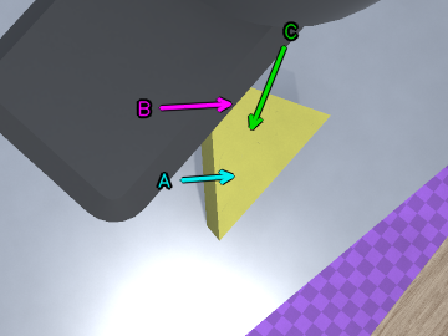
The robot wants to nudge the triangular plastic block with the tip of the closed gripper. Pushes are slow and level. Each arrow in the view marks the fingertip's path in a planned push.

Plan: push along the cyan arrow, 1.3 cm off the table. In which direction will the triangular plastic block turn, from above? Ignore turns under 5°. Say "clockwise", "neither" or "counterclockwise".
counterclockwise
